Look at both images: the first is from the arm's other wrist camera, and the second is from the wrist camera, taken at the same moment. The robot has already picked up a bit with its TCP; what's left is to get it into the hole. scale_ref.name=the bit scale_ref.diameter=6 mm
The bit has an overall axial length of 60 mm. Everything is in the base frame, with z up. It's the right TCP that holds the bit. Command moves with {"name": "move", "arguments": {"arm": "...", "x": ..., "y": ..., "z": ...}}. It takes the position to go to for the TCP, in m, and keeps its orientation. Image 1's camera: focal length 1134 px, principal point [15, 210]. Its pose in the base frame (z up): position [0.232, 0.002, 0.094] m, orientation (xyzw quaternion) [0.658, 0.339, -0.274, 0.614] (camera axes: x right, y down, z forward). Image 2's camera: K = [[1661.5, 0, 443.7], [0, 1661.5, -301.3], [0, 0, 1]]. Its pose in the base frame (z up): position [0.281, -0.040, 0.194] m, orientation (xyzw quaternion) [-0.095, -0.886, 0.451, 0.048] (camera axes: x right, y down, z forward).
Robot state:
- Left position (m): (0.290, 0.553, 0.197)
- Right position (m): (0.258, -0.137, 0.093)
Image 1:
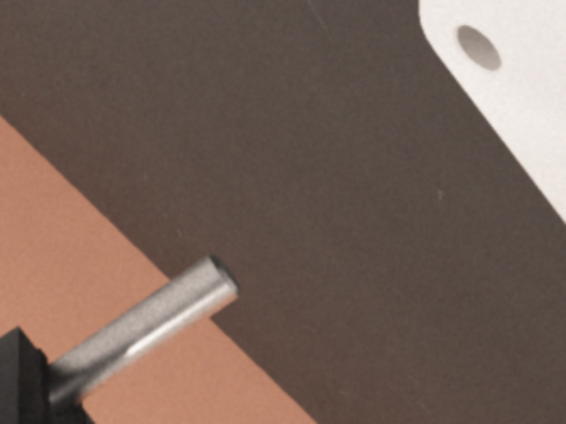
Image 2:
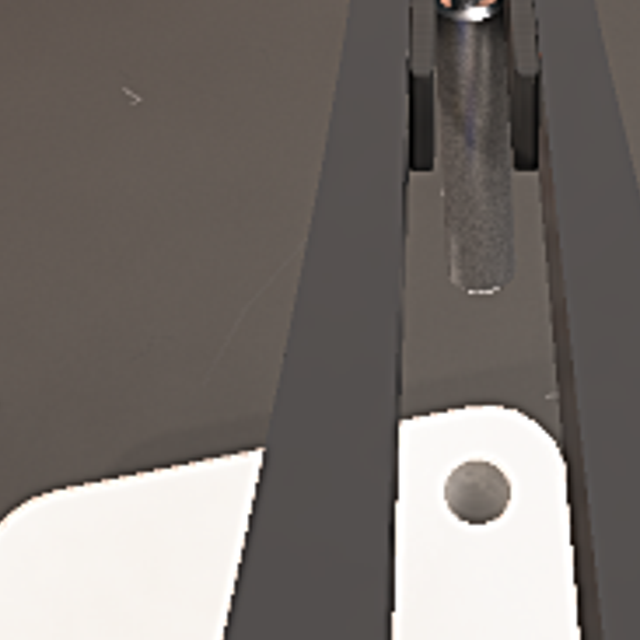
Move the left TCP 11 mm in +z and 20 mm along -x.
{"name": "move", "arguments": {"arm": "left", "x": 0.270, "y": 0.553, "z": 0.208}}
